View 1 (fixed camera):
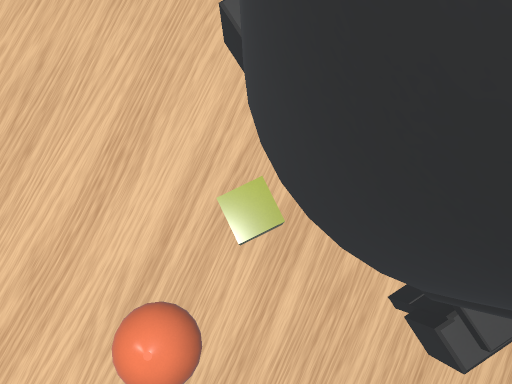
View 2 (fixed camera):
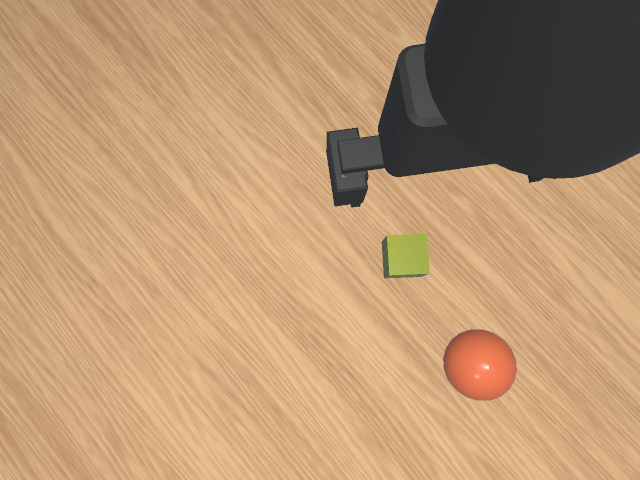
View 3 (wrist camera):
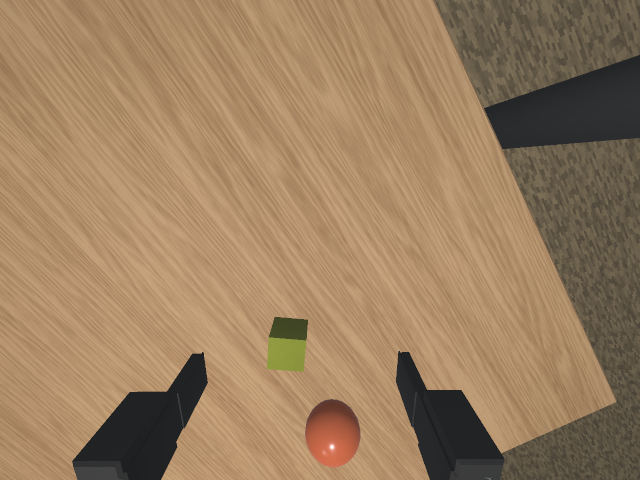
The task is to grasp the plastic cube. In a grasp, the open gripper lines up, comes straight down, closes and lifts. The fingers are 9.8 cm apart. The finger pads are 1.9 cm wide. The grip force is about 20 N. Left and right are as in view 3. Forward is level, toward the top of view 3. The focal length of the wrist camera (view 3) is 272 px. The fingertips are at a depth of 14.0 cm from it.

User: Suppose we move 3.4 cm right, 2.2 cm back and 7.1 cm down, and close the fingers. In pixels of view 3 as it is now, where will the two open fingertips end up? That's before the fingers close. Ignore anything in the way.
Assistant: (289, 326) and (414, 325)

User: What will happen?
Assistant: A finger hits the plastic cube on the way in.

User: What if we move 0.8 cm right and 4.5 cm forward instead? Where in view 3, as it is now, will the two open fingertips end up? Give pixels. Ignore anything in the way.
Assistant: (211, 286) and (420, 285)

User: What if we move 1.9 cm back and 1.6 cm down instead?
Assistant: (220, 375) and (387, 374)

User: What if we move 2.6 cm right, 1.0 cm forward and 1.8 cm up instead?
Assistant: (245, 377) and (468, 376)

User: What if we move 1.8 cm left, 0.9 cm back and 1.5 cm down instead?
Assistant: (187, 361) and (358, 360)

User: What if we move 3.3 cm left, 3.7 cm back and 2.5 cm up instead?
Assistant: (120, 473) and (333, 472)

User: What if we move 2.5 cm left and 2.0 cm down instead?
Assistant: (177, 342) and (345, 341)

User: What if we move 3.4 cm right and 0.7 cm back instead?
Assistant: (272, 379) and (460, 378)

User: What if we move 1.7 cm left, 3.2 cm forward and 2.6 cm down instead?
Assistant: (188, 288) and (359, 287)
